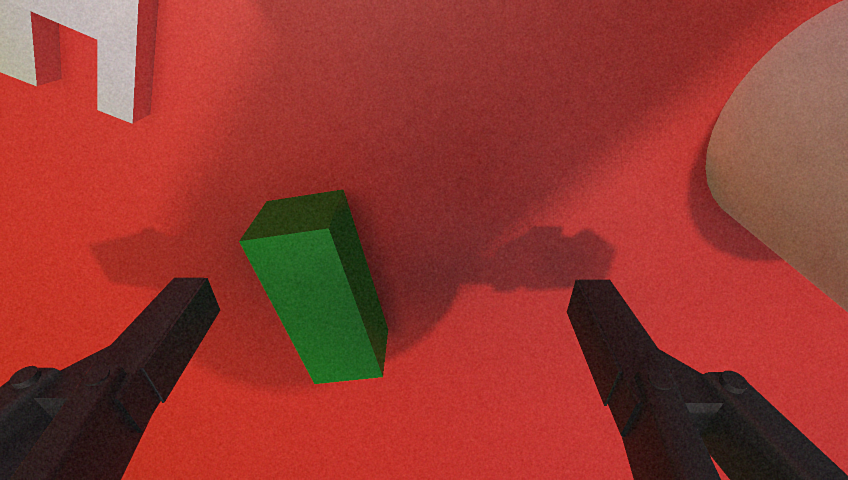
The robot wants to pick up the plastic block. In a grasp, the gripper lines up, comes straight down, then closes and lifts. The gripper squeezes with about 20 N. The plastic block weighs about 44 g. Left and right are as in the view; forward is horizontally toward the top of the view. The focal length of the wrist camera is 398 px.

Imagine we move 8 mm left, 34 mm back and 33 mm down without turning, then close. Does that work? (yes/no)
yes

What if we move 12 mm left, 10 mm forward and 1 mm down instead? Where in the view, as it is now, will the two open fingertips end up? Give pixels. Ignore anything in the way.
(162, 265) and (531, 267)

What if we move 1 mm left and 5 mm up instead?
(201, 306) and (570, 308)

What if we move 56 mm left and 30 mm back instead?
(74, 359) and (383, 361)
